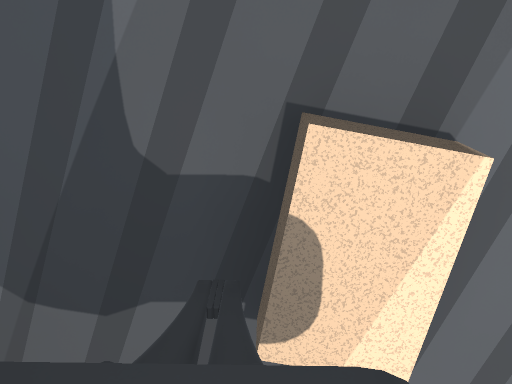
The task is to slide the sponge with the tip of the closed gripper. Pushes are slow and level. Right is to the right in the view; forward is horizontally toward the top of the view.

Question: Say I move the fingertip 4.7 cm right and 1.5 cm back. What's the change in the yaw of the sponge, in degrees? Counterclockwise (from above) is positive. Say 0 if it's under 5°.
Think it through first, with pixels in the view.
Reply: The push goes from (219, 284) to (333, 317).
In the view, it goes mostly right.
The center of mass is at (355, 251). Projected to the push's height, it's at (360, 263).
The push's line passes below the center of mass.
Pushing right, below the center of mass, turns it counterclockwise.
Answer: 28

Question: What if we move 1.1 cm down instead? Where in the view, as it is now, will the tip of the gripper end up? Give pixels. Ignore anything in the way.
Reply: (221, 271)

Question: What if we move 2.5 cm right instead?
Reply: (281, 285)
